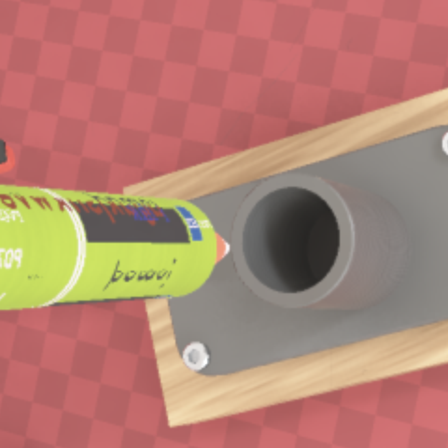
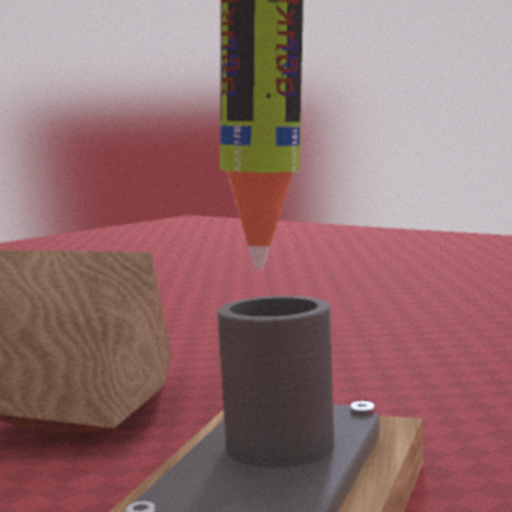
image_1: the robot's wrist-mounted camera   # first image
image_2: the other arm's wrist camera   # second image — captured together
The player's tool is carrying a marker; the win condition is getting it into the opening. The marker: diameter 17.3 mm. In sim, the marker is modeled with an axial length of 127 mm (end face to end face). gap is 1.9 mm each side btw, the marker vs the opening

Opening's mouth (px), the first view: (290, 239)
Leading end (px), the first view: (225, 248)
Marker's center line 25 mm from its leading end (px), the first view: (164, 248)
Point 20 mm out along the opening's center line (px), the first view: (246, 233)
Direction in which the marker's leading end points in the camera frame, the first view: [0.30, 0.00, 0.95]
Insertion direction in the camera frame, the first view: [0.32, 0.06, 0.94]
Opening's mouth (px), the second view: (273, 306)
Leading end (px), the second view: (258, 269)
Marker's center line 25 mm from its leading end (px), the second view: (260, 155)
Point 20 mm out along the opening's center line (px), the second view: (269, 222)
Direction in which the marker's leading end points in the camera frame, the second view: [-0.02, 0.96, 0.27]
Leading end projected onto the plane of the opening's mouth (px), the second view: (261, 315)
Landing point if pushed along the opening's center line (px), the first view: (249, 251)

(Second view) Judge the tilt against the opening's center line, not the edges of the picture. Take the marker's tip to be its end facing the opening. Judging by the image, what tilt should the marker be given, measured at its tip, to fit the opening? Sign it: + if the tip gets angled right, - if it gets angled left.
4°

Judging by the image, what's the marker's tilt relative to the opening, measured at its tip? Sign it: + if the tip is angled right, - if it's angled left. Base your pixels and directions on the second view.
-4°

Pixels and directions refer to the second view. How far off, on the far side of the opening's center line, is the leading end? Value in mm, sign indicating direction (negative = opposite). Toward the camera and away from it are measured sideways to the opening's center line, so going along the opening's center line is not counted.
-8.6

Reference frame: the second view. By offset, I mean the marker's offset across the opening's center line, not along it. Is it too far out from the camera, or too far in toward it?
Too far in toward the camera, 8.6 mm.
